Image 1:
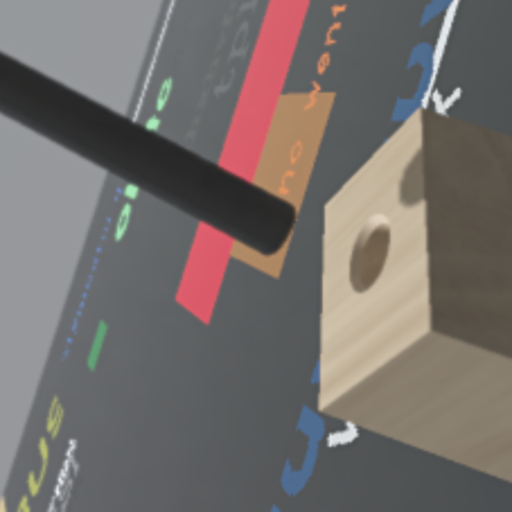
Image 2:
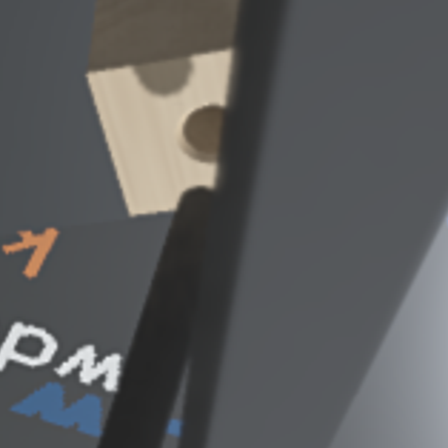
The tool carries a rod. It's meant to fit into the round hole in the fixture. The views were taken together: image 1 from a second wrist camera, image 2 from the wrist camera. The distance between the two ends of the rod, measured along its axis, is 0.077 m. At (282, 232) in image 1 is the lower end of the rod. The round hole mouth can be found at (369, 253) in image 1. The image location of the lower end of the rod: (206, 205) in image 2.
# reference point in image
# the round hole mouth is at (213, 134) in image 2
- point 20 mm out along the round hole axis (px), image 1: (186, 190)
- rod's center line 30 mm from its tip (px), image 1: (39, 103)
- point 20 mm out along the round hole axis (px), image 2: (203, 264)
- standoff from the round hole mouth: 8.2 mm
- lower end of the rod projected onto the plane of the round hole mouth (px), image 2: (209, 154)
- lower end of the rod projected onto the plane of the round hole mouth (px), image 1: (356, 257)
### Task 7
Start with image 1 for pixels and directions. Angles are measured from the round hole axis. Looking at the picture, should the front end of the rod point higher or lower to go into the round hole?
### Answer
higher
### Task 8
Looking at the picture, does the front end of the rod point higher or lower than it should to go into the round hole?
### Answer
lower
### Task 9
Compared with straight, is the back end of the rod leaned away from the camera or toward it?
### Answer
Away from the camera
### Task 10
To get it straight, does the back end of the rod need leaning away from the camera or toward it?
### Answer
Toward the camera
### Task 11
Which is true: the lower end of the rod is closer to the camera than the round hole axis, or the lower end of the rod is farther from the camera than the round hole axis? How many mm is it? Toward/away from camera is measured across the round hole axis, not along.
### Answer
farther, 2.9 mm
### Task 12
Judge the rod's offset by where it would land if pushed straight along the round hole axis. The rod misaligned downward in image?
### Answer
Yes
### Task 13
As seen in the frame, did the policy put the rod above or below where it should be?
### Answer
Below
